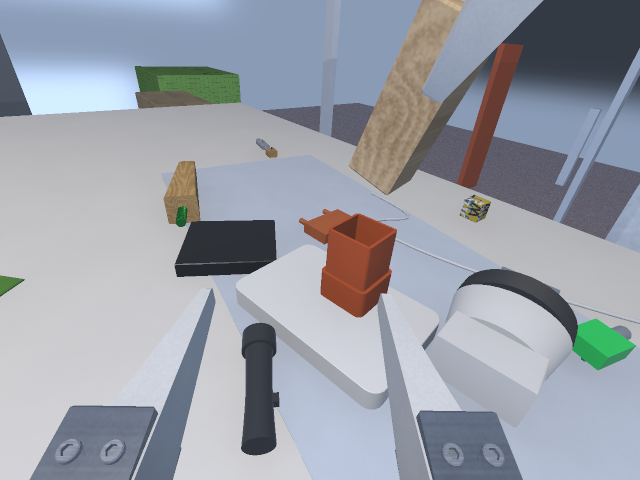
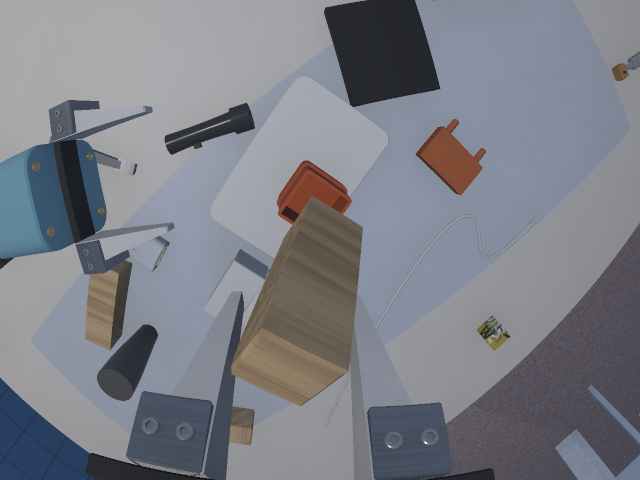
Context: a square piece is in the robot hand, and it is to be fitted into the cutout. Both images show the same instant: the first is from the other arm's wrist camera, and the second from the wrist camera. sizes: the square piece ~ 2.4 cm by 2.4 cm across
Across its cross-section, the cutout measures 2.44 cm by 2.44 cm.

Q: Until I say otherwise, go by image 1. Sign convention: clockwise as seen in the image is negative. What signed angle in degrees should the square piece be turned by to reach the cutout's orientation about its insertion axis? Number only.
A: -3
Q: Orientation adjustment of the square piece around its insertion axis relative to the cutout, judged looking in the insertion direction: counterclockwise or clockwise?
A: clockwise
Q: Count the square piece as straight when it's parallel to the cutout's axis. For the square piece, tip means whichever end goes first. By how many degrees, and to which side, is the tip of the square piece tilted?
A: 17° to the left
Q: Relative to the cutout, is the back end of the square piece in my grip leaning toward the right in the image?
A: Yes
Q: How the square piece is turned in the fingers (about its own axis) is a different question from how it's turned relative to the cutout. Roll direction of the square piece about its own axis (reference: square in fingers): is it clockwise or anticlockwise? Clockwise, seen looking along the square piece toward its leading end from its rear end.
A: clockwise
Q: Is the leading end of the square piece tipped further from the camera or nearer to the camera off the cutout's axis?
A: further
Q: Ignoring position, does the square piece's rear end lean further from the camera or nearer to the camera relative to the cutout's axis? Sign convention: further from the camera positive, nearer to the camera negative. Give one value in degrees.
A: -11
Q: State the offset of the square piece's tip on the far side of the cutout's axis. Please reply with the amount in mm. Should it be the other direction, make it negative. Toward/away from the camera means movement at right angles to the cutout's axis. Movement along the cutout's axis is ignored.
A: 1.9
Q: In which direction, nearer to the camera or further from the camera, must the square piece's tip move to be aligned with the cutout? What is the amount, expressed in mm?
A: 1.9 mm nearer
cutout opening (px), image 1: [363, 229]
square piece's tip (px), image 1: [379, 174]
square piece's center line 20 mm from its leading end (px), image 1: [398, 139]
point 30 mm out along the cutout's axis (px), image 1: [371, 176]
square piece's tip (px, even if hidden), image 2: [322, 231]
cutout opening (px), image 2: [314, 207]
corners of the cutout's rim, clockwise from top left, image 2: [308, 173], [348, 200], [320, 239], [280, 213]
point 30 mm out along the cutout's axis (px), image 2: [318, 221]
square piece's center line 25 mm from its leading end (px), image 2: [312, 267]
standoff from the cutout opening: 30.8 mm
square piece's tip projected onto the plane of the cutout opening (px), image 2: [318, 214]
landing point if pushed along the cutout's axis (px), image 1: [370, 228]
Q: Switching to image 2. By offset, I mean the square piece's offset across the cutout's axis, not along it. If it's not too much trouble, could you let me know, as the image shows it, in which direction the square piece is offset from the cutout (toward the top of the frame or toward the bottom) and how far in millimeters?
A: Toward the bottom of the frame, 4.0 mm
